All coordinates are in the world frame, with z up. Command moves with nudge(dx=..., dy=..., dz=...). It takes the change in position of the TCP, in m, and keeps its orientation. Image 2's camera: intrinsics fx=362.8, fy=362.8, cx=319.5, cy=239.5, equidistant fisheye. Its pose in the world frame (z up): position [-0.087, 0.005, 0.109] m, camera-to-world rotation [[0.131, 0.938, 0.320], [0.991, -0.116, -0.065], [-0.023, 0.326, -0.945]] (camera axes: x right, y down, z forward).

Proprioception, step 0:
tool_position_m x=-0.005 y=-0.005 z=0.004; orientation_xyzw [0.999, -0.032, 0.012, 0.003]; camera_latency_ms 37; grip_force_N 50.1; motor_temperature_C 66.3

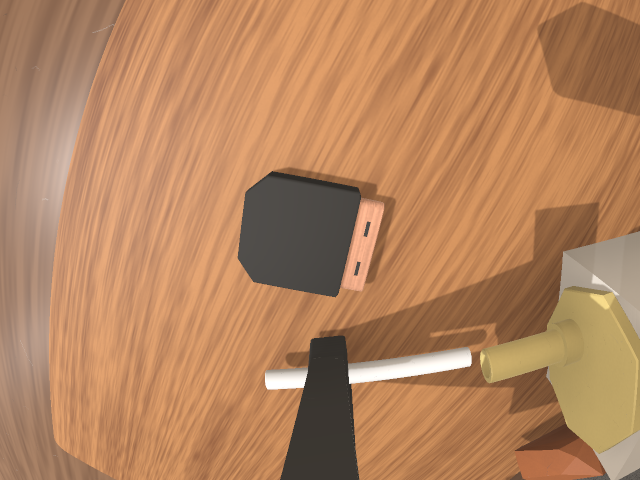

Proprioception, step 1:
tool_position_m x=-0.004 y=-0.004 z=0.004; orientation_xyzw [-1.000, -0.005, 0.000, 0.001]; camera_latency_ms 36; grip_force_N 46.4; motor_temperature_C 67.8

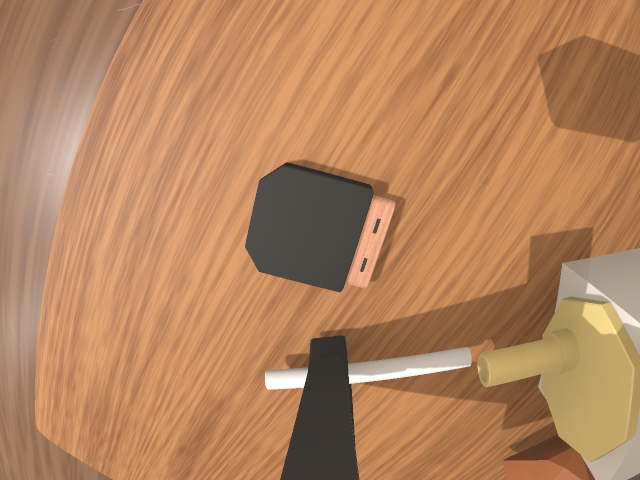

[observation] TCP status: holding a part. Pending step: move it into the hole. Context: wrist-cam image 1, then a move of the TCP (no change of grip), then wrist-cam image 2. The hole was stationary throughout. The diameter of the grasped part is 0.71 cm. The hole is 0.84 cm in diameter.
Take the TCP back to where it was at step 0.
nudge(dx=-0.001, dy=-0.001, dz=0.000)

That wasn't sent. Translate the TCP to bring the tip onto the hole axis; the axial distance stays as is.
nudge(dx=0.000, dy=0.000, dz=0.009)
